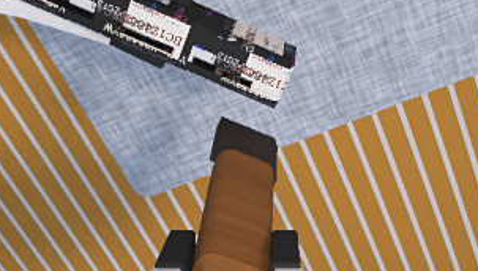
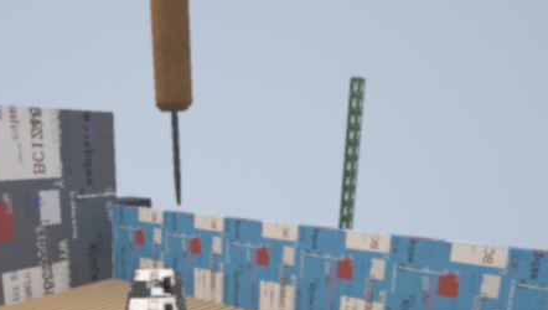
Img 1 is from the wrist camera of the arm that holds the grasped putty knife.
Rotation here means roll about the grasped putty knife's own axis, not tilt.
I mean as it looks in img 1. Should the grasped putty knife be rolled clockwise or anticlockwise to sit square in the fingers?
anticlockwise
